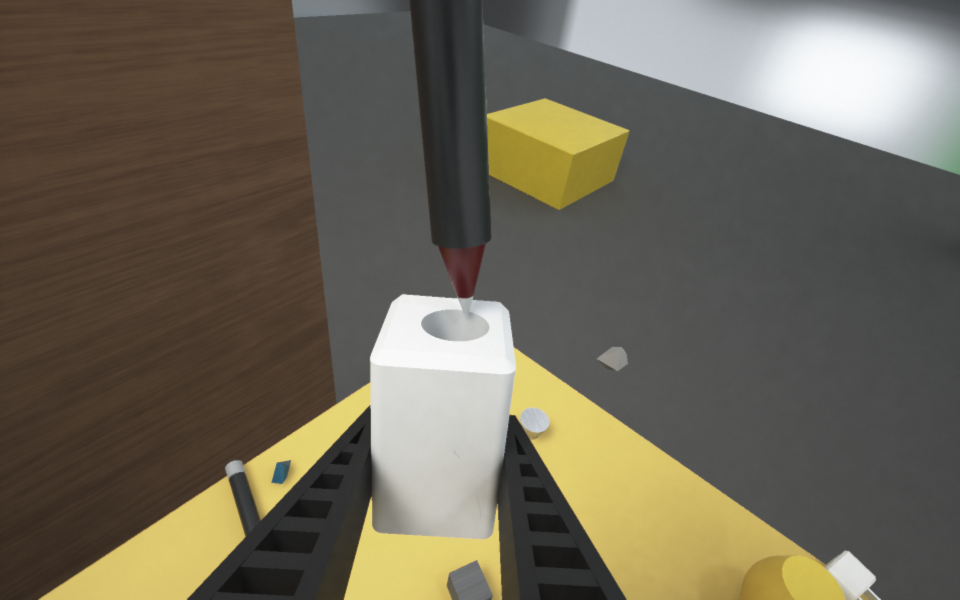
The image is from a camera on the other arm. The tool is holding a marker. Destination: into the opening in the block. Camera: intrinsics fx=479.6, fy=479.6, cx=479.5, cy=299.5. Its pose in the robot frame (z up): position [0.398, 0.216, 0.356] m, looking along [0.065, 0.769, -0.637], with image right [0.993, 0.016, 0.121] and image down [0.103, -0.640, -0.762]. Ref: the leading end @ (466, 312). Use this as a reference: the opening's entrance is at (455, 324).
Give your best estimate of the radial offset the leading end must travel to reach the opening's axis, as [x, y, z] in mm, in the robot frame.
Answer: [-2.2, -5.2, 1.3]

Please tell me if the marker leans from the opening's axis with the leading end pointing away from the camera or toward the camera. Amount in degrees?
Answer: 0°

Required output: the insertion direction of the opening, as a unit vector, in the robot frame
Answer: [0.04, -0.26, -0.96]

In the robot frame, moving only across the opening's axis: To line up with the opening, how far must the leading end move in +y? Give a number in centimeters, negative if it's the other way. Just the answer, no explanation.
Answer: -0.52

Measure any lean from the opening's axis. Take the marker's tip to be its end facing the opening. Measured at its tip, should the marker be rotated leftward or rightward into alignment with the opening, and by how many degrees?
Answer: Leftward, 8°

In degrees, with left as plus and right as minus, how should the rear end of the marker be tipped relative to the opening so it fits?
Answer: -8°

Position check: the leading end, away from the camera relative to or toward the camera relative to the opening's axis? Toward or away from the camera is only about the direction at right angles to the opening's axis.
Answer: Away
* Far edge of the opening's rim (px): (456, 309)
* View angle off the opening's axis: 62°
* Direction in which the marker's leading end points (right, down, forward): [0.05, 0.91, 0.42]

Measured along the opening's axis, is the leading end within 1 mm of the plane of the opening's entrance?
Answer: Yes
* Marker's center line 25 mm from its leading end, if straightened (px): (476, 195)
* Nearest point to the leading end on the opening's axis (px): (455, 323)
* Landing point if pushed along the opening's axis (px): (466, 313)
